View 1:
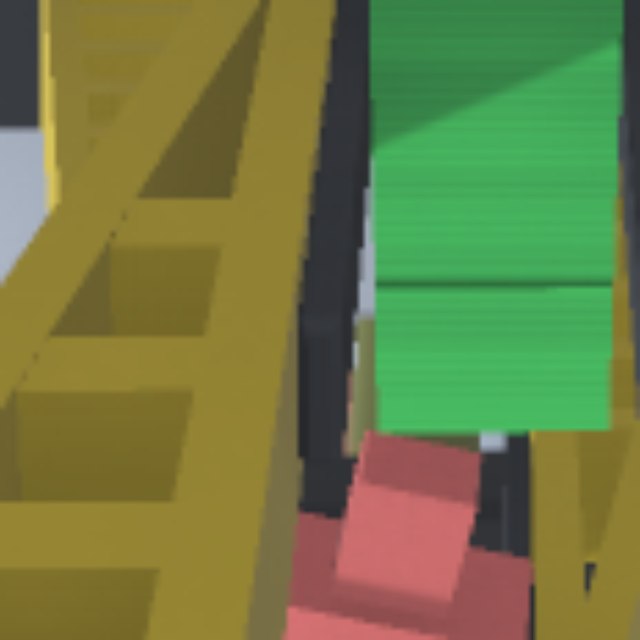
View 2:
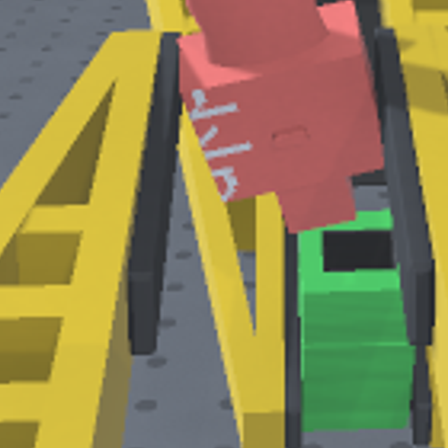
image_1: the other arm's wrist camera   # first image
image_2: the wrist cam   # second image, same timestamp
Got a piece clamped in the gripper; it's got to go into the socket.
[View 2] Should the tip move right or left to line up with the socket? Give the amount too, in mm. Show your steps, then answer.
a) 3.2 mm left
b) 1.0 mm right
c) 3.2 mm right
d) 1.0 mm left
Tip at [321, 210], socket at [358, 250]
Gap along the axis ≈ 8.5 mm
Pushed straight in, it lands at [320, 269]
Its miss has a component of 37.5 px left
Scale that way ≈ 11.85 px/mm
Offset = 37.5 / 11.85 = 3.2 mm
Answer: c
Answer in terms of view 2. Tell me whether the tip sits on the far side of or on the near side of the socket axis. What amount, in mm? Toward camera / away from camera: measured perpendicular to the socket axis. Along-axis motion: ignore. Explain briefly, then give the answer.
Tip at [321, 210], socket at [358, 250]
Gap along the axis ≈ 8.5 mm
Pushed straight in, it lands at [320, 269]
Its miss has a component of 20.3 px to the near side
Scale that way ≈ 10.82 px/mm
Offset = 20.3 / 10.82 = 1.9 mm
Answer: 1.9 mm to the near side
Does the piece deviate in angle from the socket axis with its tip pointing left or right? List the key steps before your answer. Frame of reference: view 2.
Tip at [321, 210]
20 mm back along its center line: [269, 50]
If it were straight, that would be at [324, 50]
The difference has a component of 55.4 px left
At about 13.8 px/mm, that's 55.4 / 13.8 = 4.0 mm
Its tail end leans asin(4.0 / 20) = 12° that way, so its tip points right
Answer: Right
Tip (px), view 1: [421, 467]
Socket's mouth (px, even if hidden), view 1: [493, 361]
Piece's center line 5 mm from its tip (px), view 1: [400, 544]
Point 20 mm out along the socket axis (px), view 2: [365, 103]
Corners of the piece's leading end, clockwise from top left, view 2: [286, 201], [353, 186], [357, 220], [289, 235]
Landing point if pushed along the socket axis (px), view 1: [420, 332]
